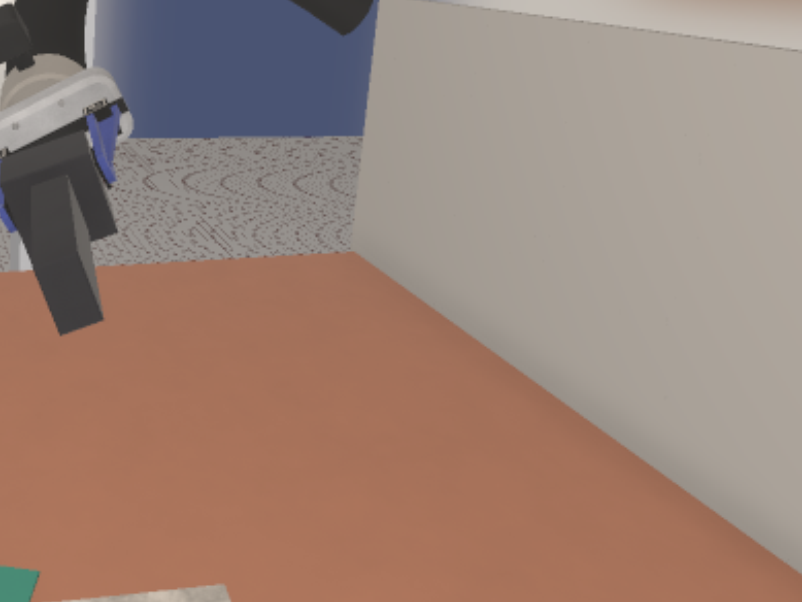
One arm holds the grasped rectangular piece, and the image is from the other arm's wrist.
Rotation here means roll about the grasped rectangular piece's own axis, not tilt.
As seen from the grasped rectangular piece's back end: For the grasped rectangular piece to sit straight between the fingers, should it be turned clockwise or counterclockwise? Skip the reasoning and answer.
Clockwise
